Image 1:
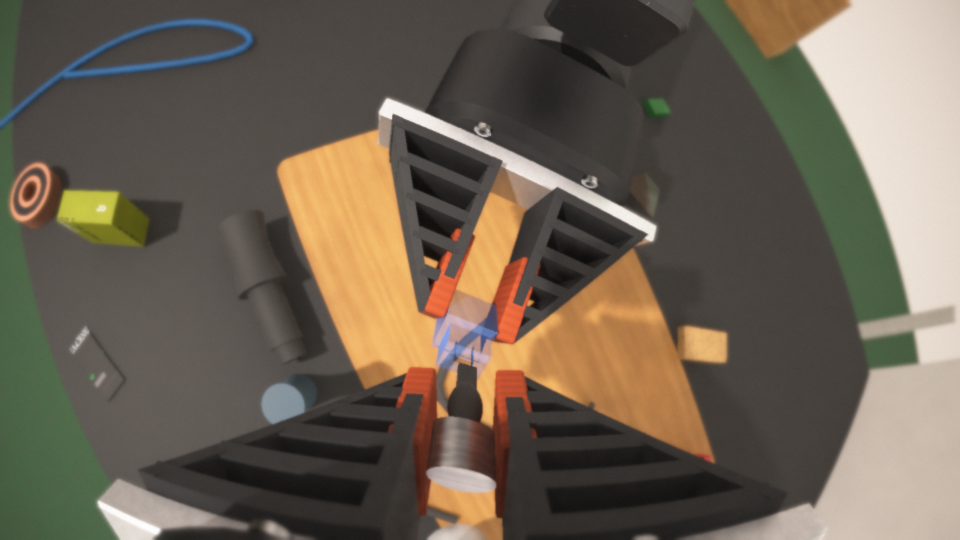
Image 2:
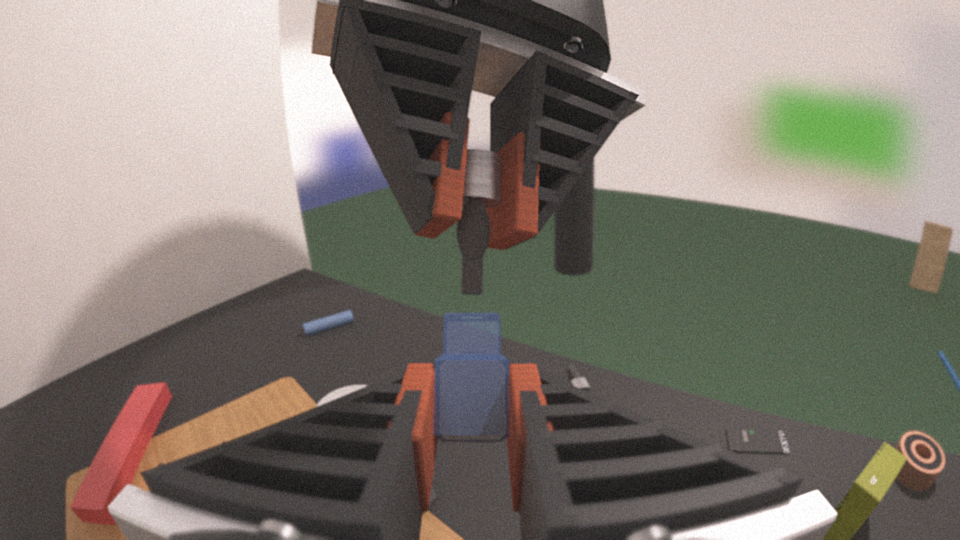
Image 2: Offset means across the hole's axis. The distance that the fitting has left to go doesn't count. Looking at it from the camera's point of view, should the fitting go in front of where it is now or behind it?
behind
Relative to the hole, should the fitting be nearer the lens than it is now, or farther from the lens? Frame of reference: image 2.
Farther
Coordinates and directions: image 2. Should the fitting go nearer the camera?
No
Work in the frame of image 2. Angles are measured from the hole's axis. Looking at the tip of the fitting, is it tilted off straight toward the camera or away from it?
Away
